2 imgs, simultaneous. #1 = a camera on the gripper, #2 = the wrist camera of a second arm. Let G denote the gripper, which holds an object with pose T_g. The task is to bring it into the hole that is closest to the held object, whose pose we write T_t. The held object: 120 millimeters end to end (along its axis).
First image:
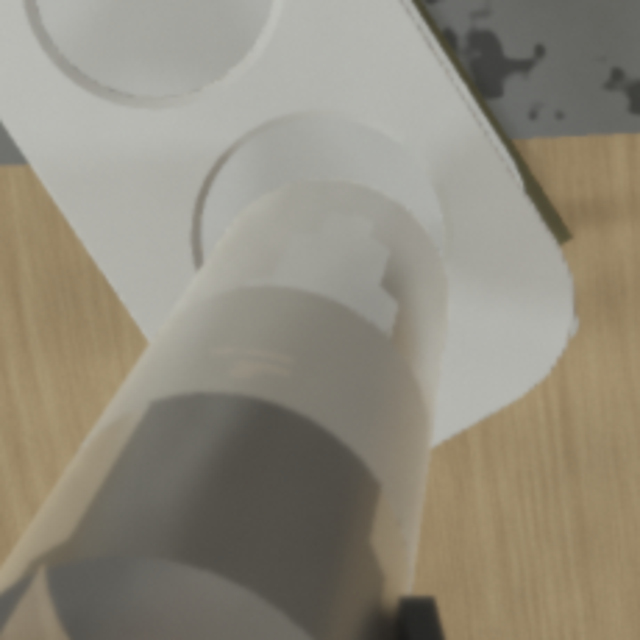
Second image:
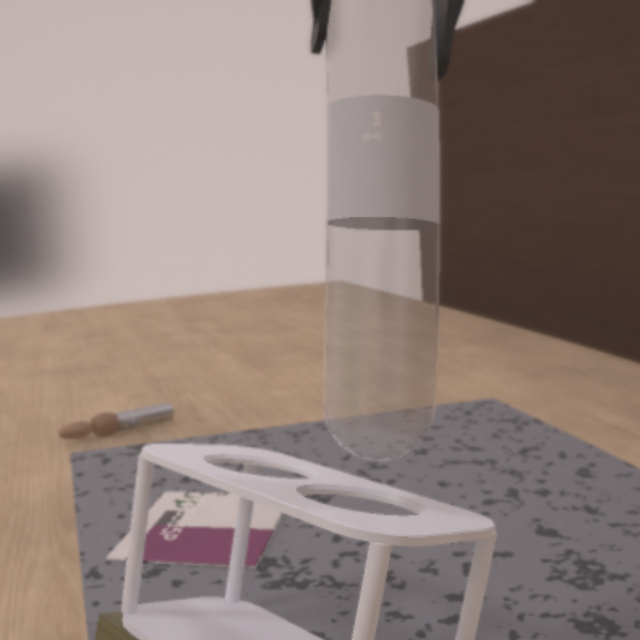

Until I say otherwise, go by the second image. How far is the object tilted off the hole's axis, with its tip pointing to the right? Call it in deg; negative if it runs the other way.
6.4
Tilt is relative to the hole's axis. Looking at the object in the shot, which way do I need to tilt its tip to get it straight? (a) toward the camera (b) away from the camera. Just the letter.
a
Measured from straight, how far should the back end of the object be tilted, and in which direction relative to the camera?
1.9°, away from the camera
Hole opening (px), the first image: [321, 238]
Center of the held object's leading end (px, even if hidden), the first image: [338, 267]
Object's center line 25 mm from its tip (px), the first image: [316, 325]
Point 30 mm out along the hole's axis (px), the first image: [323, 302]
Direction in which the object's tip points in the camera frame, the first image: [0.22, -0.19, 0.96]
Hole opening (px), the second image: [361, 498]
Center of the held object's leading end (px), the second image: [376, 459]
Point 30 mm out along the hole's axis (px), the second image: [379, 384]
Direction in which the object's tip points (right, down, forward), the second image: [-0.01, 0.99, 0.14]
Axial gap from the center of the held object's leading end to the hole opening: 10.9 mm
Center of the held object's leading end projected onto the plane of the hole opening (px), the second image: [370, 500]
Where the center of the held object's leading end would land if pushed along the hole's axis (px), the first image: [337, 245]
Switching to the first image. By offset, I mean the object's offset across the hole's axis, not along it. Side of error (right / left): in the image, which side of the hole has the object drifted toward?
Right
